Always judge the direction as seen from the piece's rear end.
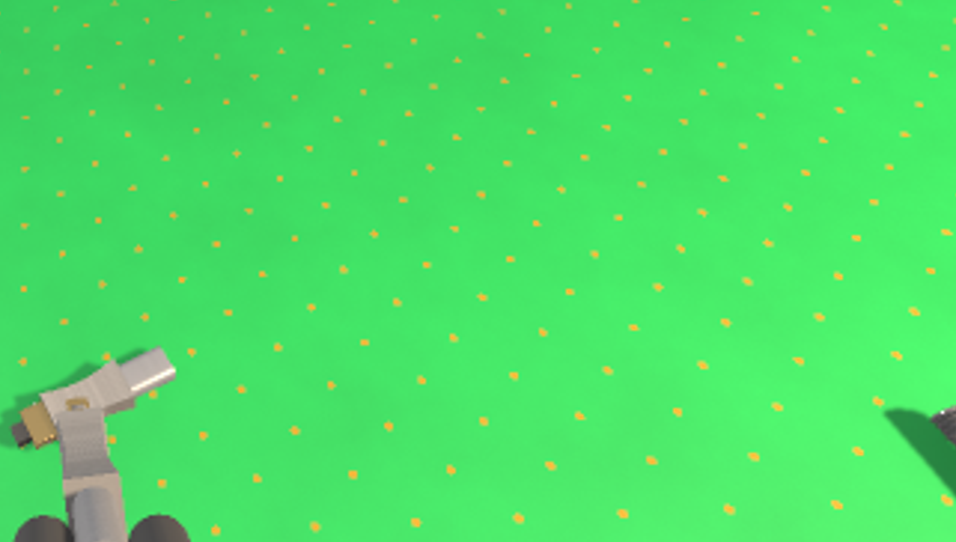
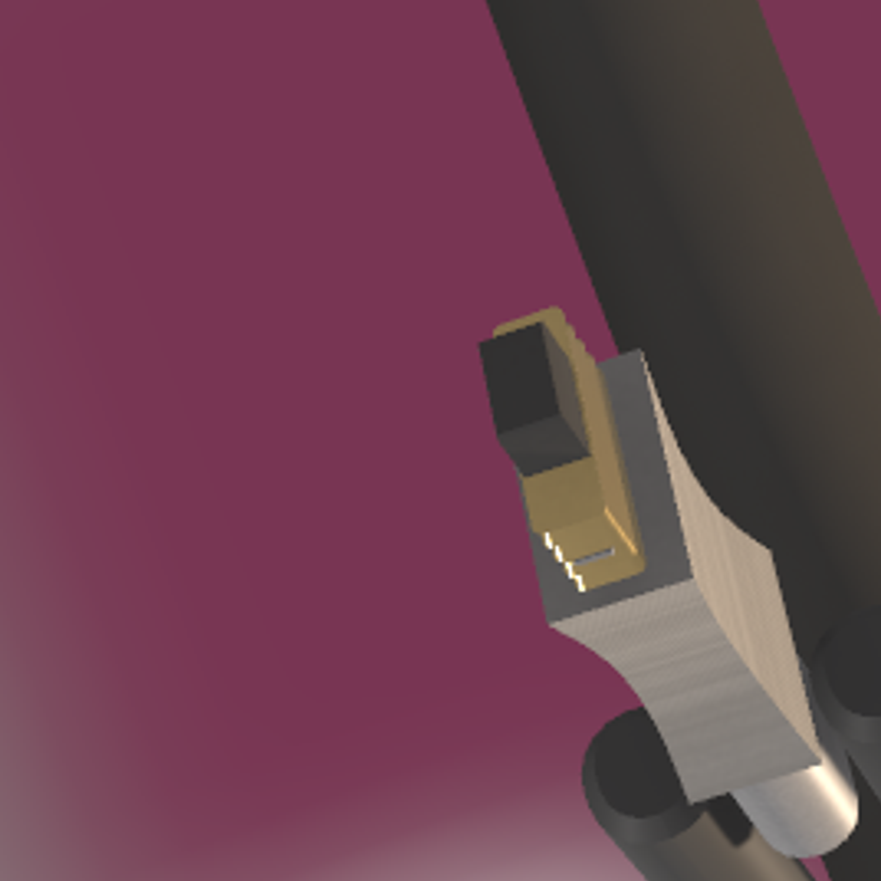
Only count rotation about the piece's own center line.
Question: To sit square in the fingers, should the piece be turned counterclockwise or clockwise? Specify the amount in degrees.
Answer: 7° clockwise
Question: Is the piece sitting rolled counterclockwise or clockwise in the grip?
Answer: counterclockwise
